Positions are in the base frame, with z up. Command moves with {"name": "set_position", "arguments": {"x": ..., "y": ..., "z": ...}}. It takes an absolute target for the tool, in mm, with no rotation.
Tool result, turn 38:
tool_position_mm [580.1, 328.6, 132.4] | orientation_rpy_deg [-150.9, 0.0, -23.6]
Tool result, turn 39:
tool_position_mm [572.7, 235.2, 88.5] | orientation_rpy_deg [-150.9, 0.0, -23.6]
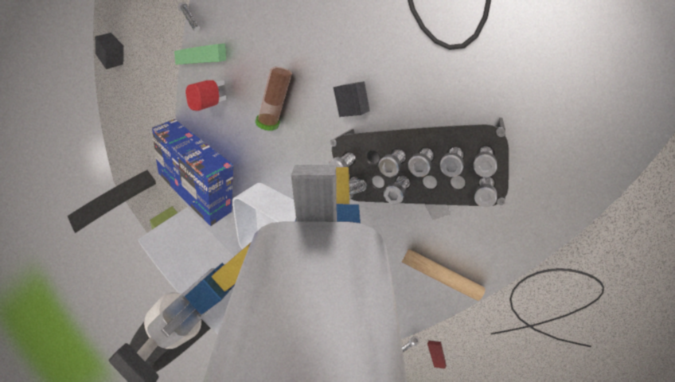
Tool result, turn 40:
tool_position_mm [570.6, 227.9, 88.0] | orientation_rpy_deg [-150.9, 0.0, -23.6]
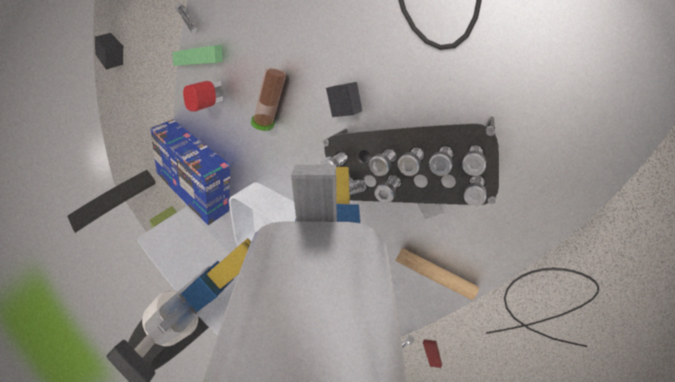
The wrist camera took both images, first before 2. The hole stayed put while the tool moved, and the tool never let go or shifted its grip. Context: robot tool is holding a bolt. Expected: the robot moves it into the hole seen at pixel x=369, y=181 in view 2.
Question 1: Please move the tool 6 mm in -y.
{"name": "set_position", "arguments": {"x": 570.6, "y": 221.9, "z": 88.0}}
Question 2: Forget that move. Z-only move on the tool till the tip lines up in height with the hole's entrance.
{"name": "set_position", "arguments": {"x": 570.6, "y": 227.9, "z": 76.6}}
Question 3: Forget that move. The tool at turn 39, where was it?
[572.7, 235.2, 88.5]
